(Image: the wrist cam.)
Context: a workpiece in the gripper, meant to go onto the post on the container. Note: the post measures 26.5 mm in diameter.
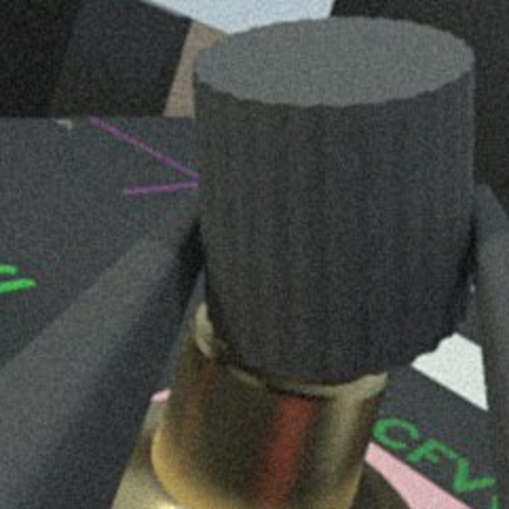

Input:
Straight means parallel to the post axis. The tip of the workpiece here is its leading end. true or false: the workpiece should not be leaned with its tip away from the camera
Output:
true

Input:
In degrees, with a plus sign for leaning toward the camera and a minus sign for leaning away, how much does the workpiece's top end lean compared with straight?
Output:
+13°

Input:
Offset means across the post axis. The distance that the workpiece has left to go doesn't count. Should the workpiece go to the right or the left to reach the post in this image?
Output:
The left

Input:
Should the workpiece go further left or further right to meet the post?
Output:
left

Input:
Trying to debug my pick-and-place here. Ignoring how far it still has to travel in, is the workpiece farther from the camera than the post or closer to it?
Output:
Closer

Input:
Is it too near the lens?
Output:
Yes

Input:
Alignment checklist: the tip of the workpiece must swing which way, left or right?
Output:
left
